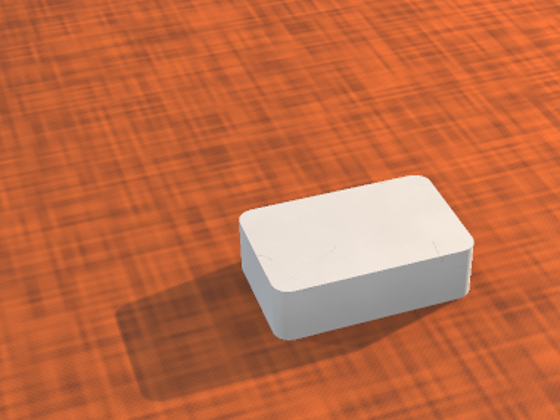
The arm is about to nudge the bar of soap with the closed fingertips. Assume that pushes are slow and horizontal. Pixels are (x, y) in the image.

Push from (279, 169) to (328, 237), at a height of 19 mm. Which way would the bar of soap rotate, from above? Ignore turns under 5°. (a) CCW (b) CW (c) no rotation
a
